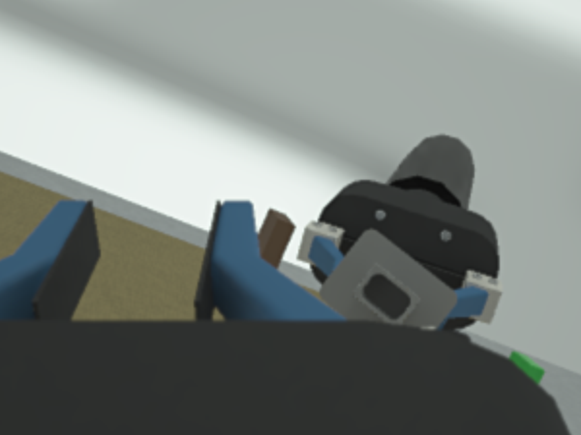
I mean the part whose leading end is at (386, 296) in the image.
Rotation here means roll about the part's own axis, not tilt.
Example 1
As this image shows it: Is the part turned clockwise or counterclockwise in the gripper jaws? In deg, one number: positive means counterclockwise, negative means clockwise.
-20
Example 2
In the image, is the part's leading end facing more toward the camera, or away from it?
toward
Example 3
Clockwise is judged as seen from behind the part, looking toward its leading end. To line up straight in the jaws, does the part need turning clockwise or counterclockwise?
clockwise
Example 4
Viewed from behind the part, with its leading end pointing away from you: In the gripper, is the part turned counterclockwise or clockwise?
counterclockwise
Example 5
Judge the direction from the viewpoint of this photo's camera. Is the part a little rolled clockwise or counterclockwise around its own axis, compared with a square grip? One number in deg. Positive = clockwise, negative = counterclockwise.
+20
